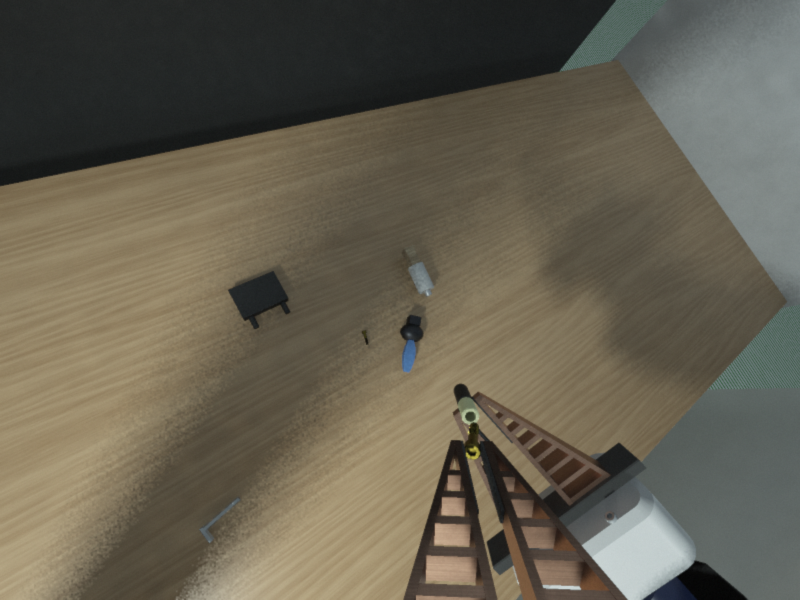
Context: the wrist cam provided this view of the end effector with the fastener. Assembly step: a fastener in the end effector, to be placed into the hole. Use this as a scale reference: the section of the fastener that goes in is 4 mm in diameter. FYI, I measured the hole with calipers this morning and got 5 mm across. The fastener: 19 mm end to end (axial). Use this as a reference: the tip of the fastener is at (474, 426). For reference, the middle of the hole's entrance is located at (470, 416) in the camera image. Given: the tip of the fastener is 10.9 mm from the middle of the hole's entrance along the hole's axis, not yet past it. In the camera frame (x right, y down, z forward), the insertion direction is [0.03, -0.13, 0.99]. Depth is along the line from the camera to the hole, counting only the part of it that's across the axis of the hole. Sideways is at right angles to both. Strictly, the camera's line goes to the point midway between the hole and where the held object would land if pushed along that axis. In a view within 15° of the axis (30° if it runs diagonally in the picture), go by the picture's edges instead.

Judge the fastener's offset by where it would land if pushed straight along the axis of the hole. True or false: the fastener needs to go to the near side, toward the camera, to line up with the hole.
False
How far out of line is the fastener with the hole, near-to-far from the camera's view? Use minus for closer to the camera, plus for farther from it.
-1.3 mm
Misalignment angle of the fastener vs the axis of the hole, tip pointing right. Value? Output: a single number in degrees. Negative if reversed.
13
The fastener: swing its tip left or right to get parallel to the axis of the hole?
Left
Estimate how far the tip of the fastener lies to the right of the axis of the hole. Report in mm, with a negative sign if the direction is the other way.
0.0
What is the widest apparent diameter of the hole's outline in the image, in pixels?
11 px
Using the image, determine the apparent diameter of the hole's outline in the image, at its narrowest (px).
10 px
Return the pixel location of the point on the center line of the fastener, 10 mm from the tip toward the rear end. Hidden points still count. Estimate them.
(473, 439)
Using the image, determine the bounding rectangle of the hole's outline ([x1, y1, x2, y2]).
[464, 411, 476, 421]
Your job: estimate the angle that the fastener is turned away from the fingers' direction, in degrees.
15 degrees
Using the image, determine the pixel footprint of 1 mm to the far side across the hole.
2.1
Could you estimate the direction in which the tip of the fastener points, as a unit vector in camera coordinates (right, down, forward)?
[0.27, -0.13, 0.95]
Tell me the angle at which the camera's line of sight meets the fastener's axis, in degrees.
28 degrees
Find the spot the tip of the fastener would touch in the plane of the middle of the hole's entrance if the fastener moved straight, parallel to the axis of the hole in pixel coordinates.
(469, 413)
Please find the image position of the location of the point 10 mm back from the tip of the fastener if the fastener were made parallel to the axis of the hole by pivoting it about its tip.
(479, 439)
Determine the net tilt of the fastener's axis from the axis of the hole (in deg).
14 degrees
